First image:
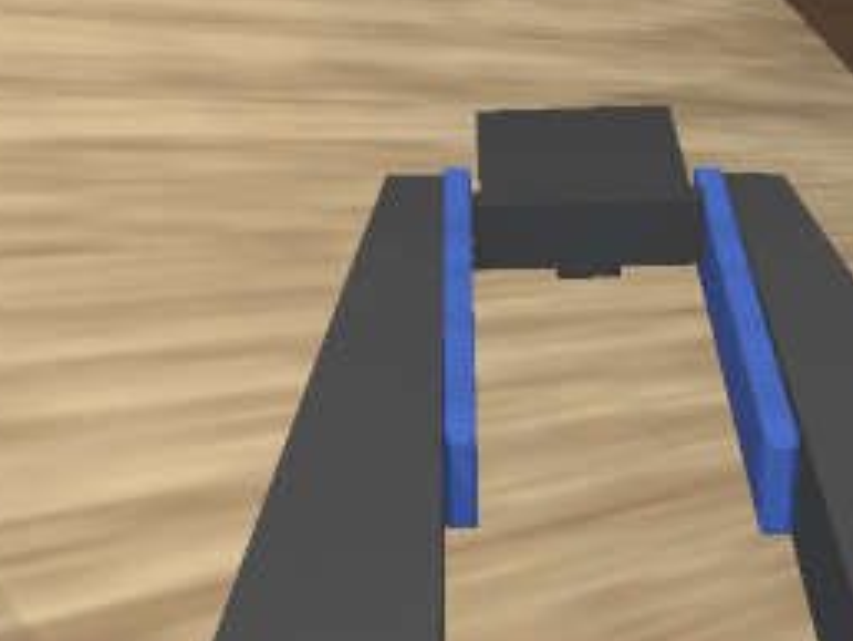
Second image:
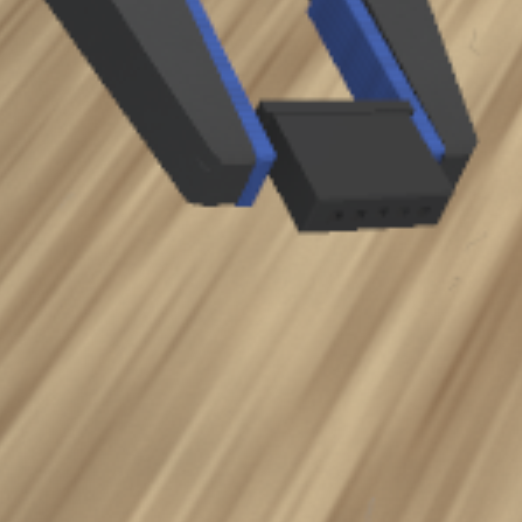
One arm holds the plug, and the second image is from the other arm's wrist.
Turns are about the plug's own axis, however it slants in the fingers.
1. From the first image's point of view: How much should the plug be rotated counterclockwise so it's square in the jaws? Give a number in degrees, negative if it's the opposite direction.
-2
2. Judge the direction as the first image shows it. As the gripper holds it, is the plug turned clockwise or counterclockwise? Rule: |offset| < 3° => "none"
none
